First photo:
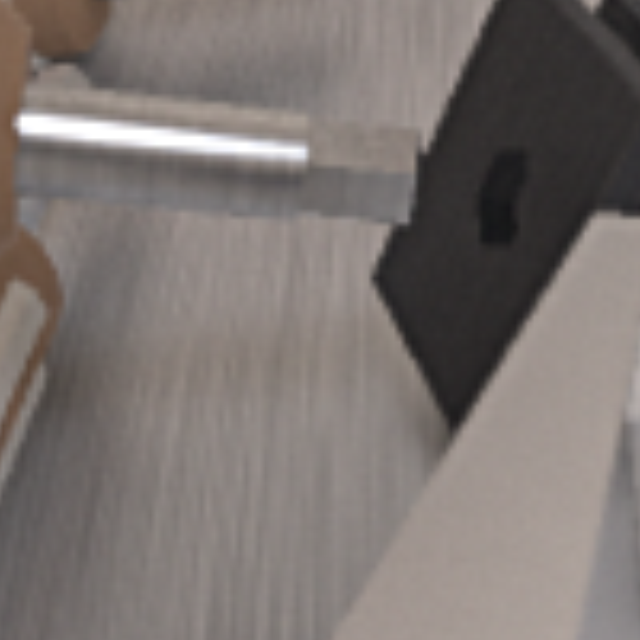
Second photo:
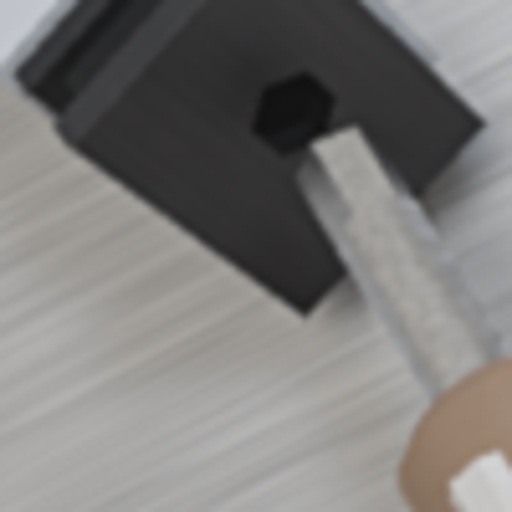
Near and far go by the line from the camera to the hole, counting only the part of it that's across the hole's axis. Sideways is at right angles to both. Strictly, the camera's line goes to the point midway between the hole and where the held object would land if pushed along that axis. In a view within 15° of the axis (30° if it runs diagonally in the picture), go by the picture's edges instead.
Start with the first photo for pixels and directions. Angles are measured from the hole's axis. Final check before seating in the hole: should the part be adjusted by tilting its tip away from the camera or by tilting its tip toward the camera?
It should be adjusted by tilting its tip 15° away from the camera.

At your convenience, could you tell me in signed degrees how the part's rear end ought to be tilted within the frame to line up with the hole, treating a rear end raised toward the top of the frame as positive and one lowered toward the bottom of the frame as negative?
+7°

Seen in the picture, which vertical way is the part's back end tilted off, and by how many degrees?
Down, 7°
